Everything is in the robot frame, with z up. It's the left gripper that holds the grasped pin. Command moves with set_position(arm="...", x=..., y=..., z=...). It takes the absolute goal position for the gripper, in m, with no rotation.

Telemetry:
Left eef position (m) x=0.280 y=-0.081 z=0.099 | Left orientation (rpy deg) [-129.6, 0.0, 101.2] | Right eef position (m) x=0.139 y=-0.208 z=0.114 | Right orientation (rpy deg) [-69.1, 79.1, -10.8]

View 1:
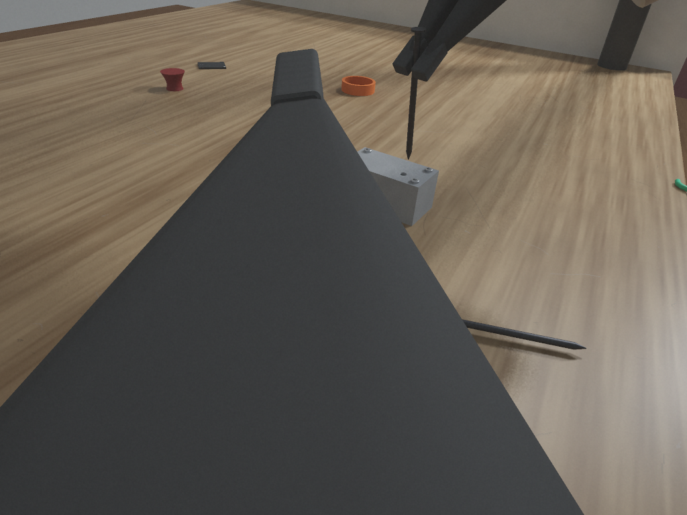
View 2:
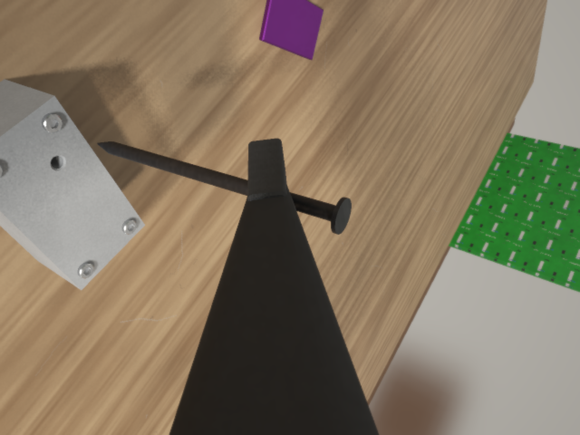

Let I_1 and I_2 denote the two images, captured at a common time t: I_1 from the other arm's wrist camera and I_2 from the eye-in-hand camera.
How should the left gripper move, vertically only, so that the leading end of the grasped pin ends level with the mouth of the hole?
set_position(arm="left", x=0.280, y=-0.081, z=0.084)

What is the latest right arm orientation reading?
[-69.1, 79.1, -10.8]

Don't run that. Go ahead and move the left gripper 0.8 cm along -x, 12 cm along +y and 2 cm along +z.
set_position(arm="left", x=0.272, y=0.039, z=0.119)
